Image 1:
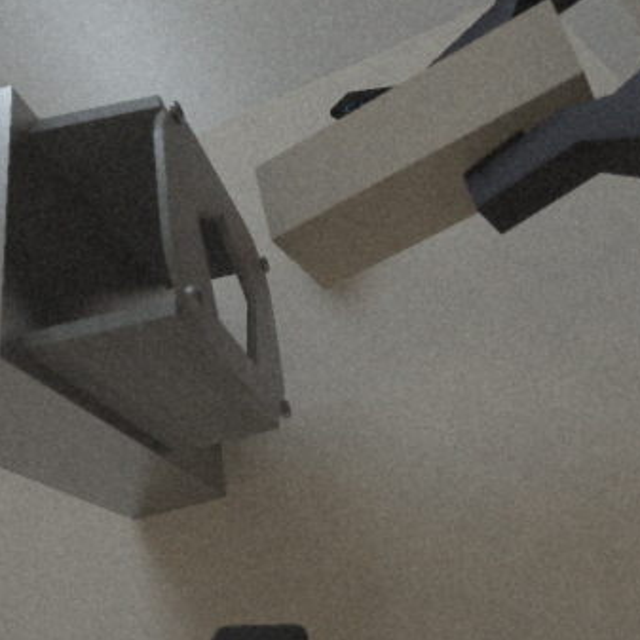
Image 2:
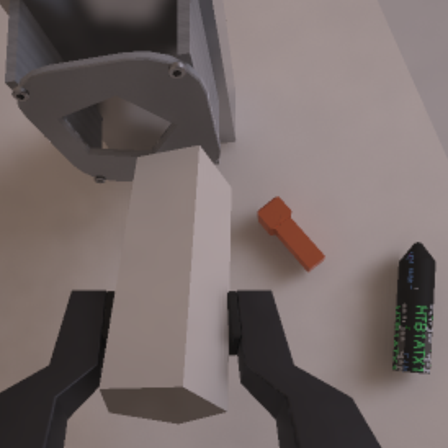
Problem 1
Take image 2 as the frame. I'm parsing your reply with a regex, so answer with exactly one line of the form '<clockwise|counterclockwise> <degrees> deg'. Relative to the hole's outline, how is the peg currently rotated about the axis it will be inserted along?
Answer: clockwise 13 deg
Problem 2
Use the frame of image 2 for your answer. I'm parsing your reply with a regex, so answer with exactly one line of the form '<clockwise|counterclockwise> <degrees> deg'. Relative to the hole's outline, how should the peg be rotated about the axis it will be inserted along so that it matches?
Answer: counterclockwise 13 deg
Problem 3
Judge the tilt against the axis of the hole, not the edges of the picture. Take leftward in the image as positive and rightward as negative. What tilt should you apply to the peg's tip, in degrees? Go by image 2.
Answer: 5°
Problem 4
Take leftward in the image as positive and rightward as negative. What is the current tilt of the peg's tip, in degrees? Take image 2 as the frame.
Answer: -5°
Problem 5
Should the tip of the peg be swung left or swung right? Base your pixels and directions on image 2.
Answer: It should be swung left.
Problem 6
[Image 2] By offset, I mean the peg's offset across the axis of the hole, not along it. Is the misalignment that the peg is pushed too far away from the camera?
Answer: Yes
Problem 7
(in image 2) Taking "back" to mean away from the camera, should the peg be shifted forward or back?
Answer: forward
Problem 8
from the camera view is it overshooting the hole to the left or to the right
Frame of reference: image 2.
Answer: to the right
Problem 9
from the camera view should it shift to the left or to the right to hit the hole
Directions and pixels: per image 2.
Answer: to the left
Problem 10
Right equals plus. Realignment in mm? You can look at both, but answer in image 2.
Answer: -19 mm
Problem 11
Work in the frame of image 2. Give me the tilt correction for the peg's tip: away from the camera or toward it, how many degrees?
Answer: Toward the camera, 21°
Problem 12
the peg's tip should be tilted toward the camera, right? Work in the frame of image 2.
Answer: yes
